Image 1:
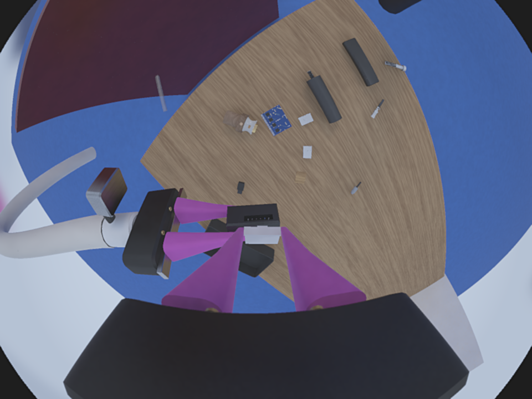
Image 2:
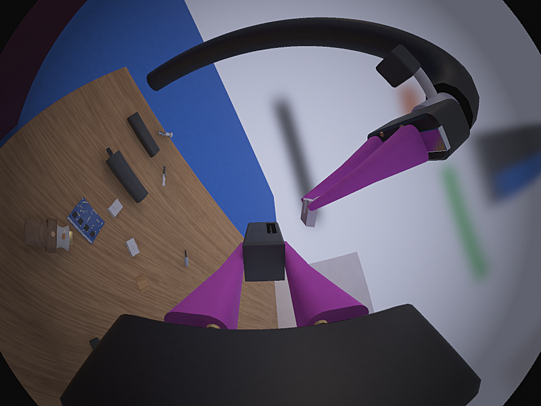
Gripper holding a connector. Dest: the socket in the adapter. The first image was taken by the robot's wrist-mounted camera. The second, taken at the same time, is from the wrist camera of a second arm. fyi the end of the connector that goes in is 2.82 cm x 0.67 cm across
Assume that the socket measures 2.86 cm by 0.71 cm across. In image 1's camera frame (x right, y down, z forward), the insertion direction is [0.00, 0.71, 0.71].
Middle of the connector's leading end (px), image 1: (261, 240)
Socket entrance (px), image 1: (258, 217)
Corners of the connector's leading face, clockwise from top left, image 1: (245, 236), (277, 237), (277, 243), (245, 243)
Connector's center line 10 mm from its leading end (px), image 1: (262, 235)
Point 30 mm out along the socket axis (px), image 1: (257, 195)
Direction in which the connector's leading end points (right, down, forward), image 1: [-0.06, 0.60, 0.80]
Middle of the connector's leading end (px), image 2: (306, 222)
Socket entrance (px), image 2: (271, 227)
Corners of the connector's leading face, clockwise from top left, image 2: (300, 219), (307, 220), (314, 227), (305, 226)
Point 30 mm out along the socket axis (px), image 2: (270, 189)
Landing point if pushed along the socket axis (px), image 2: (306, 226)
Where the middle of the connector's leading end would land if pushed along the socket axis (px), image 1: (261, 242)
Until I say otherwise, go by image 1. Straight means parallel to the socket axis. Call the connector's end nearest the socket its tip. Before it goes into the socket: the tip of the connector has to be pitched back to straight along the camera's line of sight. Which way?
Toward the lens
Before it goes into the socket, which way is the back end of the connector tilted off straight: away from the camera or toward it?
The back end is tilted 8° toward the camera.
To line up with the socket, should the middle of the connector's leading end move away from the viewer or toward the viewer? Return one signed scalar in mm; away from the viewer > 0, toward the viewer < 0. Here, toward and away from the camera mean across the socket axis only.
29
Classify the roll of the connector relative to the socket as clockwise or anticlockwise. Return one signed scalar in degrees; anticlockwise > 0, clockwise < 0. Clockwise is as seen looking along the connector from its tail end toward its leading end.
-4
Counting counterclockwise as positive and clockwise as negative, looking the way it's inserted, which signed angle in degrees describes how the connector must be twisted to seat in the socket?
4°
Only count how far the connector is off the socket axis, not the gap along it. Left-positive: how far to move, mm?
2 mm
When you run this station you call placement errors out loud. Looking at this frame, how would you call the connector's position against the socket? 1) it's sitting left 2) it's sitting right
2
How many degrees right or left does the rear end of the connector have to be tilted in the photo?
3° left.
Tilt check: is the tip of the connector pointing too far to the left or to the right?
left
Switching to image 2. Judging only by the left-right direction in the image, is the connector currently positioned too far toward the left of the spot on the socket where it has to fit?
No
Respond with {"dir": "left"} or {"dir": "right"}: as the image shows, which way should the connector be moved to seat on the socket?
{"dir": "left"}
